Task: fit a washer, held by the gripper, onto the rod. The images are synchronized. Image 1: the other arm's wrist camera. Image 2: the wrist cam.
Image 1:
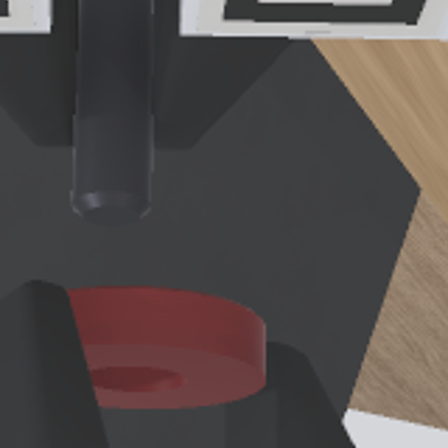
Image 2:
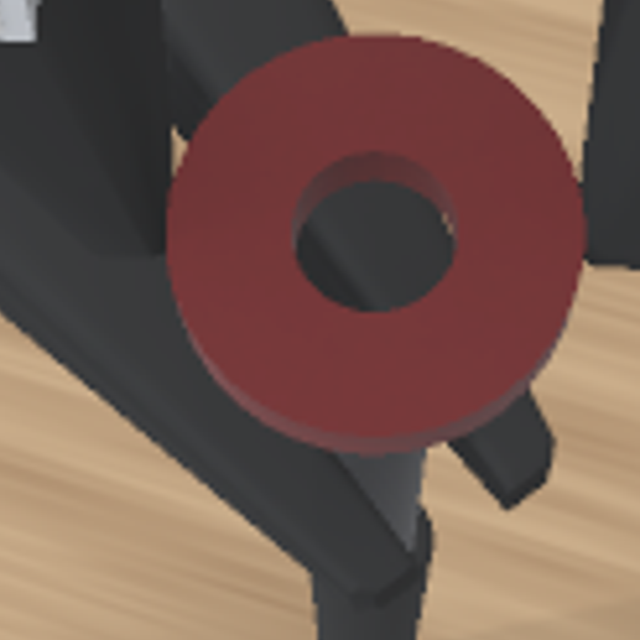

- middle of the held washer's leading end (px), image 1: (135, 324)
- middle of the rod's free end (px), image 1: (111, 216)
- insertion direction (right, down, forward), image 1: [0.03, -0.94, 0.35]
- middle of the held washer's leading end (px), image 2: (375, 257)
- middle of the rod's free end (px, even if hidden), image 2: (375, 373)
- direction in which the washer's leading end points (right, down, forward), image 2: [0.03, 0.19, 0.98]
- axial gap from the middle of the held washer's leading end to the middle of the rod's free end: 11.3 mm
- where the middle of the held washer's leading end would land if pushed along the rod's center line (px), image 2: (374, 310)
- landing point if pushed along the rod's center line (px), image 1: (137, 204)

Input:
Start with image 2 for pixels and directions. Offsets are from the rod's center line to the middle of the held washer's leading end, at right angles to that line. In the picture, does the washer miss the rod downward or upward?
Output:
It misses upward in the picture.

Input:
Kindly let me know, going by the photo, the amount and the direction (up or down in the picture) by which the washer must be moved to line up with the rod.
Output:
Down, 3.9 mm
